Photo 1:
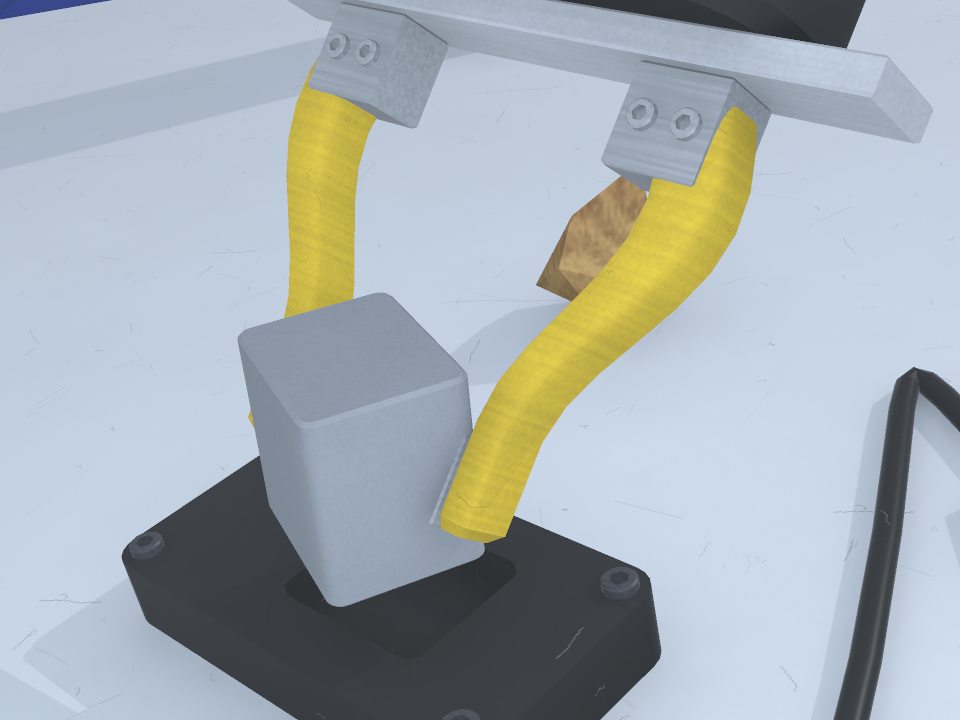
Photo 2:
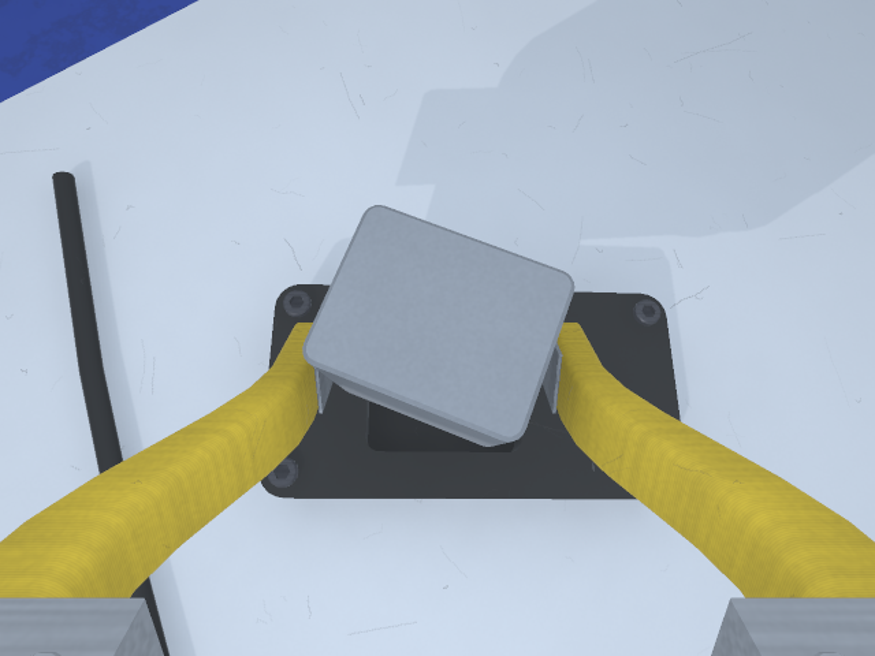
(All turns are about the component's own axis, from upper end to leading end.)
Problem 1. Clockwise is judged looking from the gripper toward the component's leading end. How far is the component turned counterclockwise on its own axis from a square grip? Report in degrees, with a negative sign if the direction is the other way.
-21
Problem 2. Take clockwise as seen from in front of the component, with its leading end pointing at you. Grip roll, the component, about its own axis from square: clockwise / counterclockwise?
counterclockwise
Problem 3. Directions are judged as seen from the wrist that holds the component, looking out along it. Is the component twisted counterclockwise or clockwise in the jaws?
clockwise
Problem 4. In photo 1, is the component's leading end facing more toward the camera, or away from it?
away
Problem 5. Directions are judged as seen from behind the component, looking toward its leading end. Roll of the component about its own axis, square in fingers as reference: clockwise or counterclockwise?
clockwise
